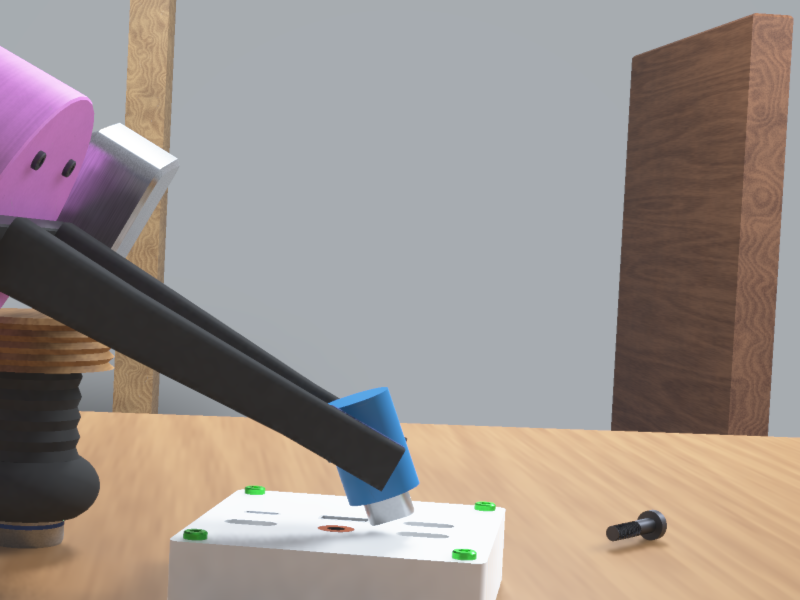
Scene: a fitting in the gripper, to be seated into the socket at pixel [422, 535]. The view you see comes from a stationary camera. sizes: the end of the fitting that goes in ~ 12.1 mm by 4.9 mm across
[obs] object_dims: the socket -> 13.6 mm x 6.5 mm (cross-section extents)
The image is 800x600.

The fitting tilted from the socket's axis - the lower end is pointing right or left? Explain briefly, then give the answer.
Lower end at (392, 518)
30 mm back along its center line: (355, 407)
If it were straight, that would be at (398, 400)
The difference has a component of 42.9 px left
At about 3.99 px/mm, that's 42.9 / 3.99 = 10.8 mm
Its upper end leans asin(10.8 / 30) = 21° that way, so its lower end points right
Answer: Right
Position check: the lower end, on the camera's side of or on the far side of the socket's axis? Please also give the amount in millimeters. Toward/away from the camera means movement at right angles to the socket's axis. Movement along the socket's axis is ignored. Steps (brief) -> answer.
Lower end at (392, 518), socket at (422, 535)
Gap along the axis ≈ 3.3 mm
Pushed straight in, it lands at (392, 531)
Its miss has a component of 1.8 px away from the camera
Scale that way ≈ 0.73 px/mm
Offset = 1.8 / 0.73 = 2.5 mm
Answer: 2.5 mm to the far side
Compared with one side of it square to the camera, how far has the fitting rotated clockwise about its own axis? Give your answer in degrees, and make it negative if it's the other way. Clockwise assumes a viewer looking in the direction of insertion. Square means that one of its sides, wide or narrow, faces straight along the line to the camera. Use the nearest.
11
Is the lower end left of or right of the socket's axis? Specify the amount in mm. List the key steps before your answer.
Lower end at (392, 518), socket at (422, 535)
Gap along the axis ≈ 3.3 mm
Pushed straight in, it lands at (392, 531)
Its miss has a component of 30.6 px left
Scale that way ≈ 3.98 px/mm
Offset = 30.6 / 3.98 = 7.7 mm
Answer: 7.7 mm left
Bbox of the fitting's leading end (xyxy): [371, 511, 414, 525]
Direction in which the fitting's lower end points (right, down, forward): [0.31, 0.94, 0.12]
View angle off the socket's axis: 79°
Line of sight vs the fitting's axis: 76°
